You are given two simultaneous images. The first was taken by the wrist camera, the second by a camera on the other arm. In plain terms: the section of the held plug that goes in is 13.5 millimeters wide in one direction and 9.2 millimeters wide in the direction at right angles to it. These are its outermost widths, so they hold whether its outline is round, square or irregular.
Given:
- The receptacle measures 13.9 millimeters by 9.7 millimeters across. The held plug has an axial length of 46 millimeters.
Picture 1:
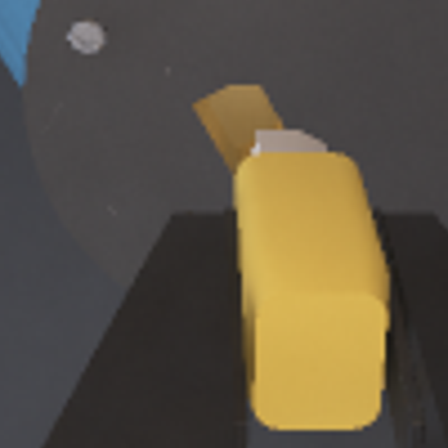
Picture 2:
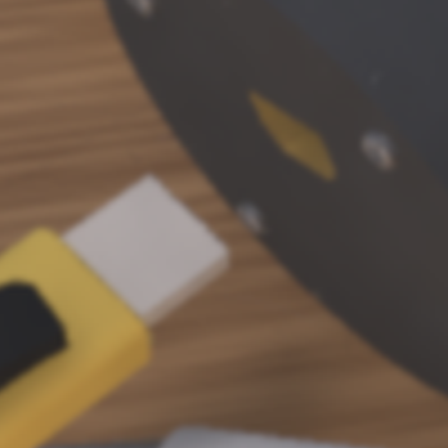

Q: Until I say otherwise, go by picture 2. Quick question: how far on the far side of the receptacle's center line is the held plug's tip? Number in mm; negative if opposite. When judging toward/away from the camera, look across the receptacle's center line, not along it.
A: 5.0
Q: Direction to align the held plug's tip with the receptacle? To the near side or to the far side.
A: Near side
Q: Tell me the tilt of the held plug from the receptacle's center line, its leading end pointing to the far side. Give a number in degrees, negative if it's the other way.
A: 0
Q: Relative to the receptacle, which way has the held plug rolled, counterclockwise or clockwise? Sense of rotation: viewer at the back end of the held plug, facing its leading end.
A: Clockwise
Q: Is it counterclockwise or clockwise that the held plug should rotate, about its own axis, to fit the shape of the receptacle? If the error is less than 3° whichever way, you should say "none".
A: Counterclockwise
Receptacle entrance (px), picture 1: (245, 129)
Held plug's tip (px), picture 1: (288, 176)
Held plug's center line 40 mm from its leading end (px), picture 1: (314, 332)
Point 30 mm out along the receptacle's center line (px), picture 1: (254, 221)
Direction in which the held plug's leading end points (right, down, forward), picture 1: [-0.02, -0.41, 0.91]
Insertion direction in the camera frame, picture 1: [-0.02, -0.41, 0.91]
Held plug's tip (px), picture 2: (190, 225)
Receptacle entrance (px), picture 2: (295, 139)
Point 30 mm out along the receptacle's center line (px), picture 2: (89, 288)
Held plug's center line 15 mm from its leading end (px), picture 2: (86, 302)
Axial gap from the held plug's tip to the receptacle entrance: 15.3 mm
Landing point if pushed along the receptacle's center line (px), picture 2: (291, 152)
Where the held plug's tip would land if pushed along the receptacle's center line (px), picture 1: (281, 132)
